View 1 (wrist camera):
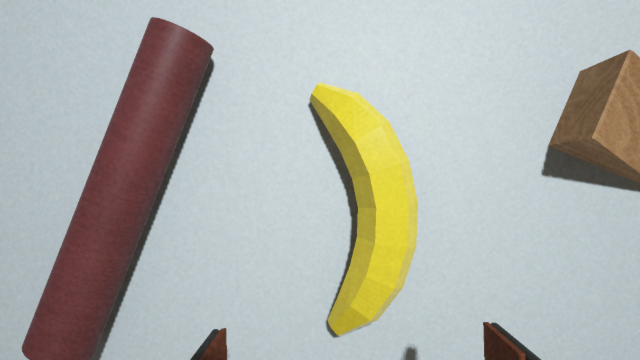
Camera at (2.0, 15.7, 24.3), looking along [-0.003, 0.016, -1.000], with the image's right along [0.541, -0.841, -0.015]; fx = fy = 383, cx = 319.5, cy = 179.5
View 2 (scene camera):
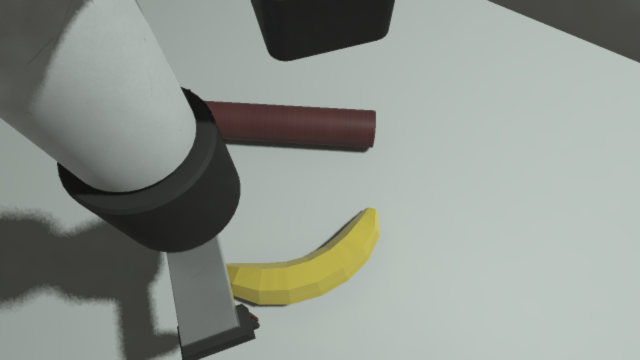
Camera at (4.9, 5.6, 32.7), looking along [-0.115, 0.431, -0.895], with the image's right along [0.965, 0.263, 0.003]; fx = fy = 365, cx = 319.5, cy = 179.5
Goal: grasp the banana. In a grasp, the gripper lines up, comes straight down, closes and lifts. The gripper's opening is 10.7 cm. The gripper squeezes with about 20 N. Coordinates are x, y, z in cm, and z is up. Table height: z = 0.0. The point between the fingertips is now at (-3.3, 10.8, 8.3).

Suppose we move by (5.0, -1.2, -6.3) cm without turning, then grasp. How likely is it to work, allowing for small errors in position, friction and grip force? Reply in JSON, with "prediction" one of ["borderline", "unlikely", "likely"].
{"prediction": "borderline"}
